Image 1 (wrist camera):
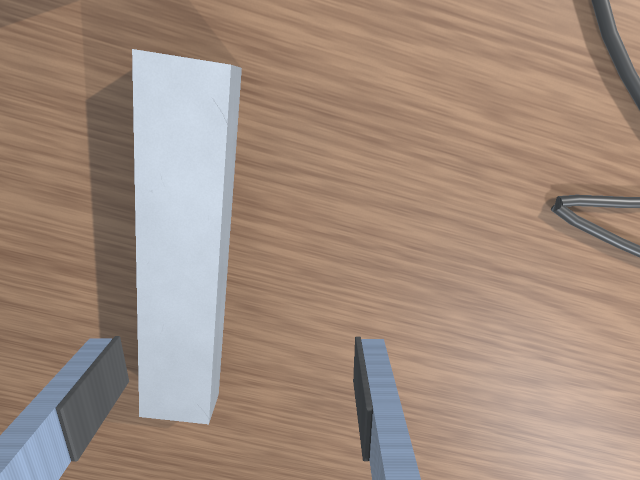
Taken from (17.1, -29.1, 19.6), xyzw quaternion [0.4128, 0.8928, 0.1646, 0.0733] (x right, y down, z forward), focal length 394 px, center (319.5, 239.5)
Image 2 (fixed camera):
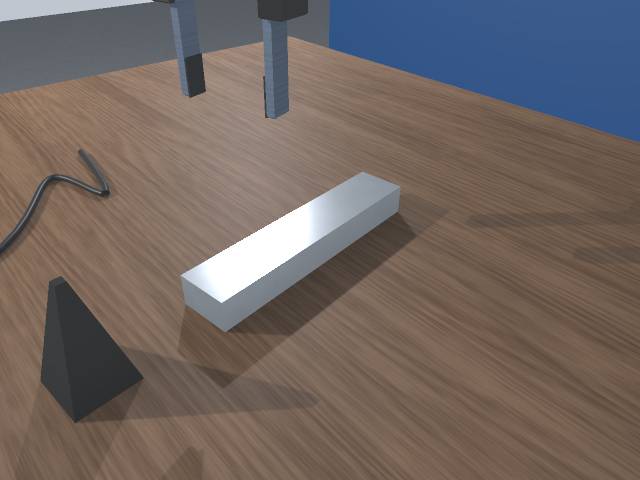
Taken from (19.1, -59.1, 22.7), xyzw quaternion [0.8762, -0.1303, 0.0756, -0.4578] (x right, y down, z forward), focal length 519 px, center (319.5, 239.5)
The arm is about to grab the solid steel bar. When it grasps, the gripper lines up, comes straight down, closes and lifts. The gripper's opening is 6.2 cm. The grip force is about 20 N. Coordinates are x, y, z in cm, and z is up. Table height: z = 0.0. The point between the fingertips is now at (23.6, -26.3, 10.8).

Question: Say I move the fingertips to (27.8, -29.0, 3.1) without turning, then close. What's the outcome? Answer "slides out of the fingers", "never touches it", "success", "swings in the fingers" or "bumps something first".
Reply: never touches it

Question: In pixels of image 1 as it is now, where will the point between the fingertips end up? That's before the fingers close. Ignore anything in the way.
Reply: (170, 279)

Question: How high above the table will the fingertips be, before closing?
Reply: 3.1 cm

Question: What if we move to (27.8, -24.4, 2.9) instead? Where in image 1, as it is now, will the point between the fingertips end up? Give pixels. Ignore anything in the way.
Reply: (250, 332)
